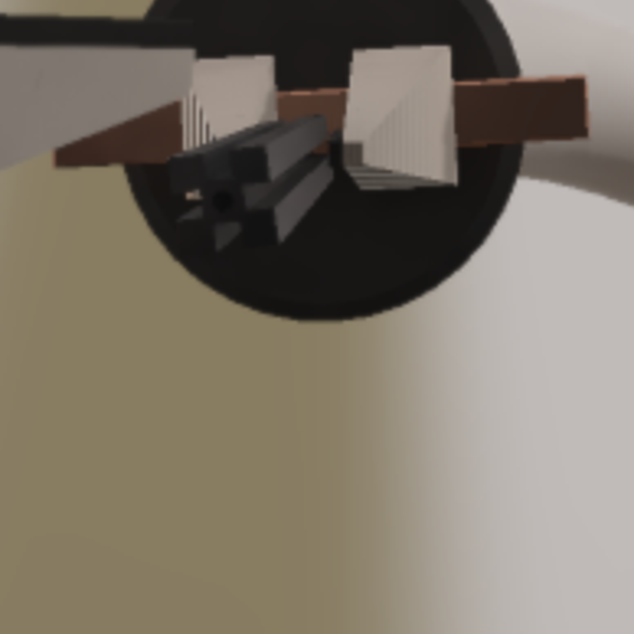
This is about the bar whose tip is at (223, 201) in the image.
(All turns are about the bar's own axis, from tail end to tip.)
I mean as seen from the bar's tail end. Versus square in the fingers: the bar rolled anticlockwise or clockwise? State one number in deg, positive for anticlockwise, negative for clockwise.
-5
